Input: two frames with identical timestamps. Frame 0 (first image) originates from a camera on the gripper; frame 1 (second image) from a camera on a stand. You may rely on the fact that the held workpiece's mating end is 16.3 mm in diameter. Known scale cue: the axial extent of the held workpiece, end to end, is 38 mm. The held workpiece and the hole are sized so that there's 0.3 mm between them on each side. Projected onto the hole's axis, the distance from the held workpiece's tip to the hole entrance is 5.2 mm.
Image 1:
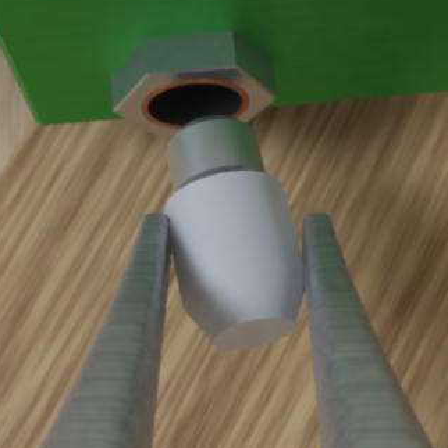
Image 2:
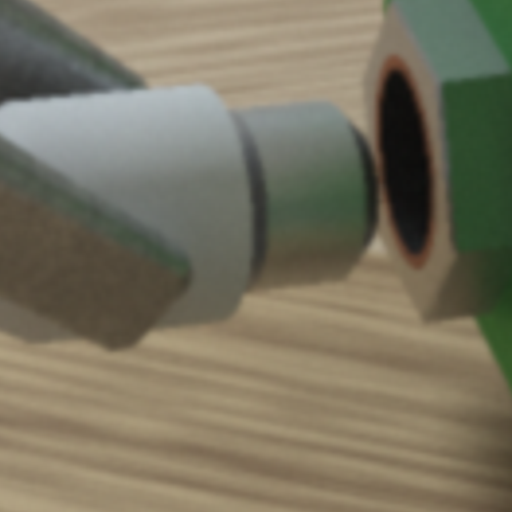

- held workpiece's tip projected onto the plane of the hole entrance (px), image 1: [206, 106]
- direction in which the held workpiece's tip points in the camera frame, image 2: [0.95, -0.14, 0.29]
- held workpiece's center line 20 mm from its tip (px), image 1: [231, 233]
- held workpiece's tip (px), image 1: [208, 133]
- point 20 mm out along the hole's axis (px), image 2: [188, 192]
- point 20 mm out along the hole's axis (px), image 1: [204, 210]
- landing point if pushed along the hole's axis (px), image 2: [410, 180]
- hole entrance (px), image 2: [405, 162]

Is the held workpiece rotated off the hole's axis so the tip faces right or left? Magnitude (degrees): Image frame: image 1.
left, 6.5°

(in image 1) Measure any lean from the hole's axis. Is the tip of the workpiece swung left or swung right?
It's swung left.
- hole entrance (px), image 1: [195, 105]
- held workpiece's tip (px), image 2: [354, 188]

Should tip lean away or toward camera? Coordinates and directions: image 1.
toward

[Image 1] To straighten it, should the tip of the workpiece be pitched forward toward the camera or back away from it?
The tip should be pitched forward toward the camera.
